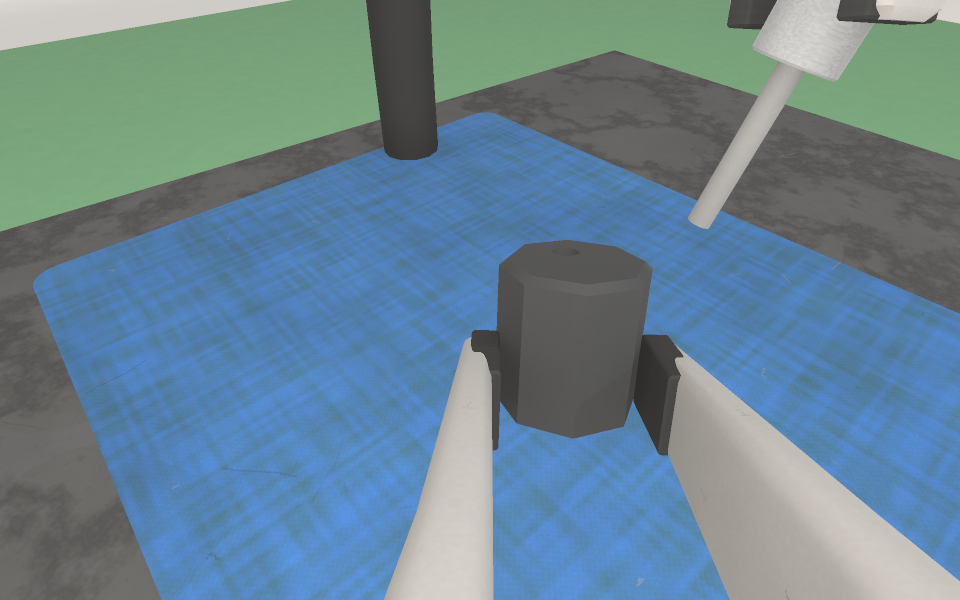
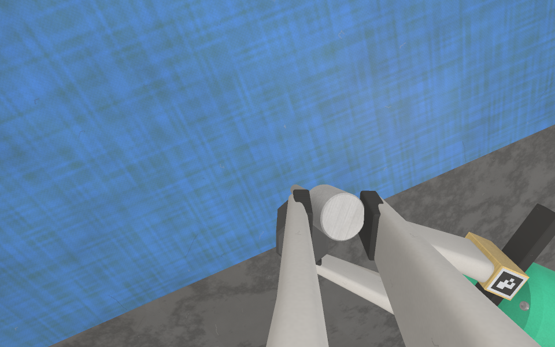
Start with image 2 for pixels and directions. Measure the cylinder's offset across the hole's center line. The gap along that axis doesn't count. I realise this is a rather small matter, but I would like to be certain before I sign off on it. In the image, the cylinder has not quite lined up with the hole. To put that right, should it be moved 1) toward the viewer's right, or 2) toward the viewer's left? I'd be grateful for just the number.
2
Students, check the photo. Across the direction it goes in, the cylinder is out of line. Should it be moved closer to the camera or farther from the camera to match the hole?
Farther
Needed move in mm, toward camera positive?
-33 mm
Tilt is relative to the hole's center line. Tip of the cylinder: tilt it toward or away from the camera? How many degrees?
Toward, 11°
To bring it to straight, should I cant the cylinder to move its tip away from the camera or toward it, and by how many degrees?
Tip toward the camera, 11°
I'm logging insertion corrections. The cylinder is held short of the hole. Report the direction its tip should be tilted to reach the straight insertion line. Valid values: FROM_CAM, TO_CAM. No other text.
TO_CAM
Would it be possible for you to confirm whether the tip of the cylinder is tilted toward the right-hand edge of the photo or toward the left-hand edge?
It is tilted toward the left-hand edge.
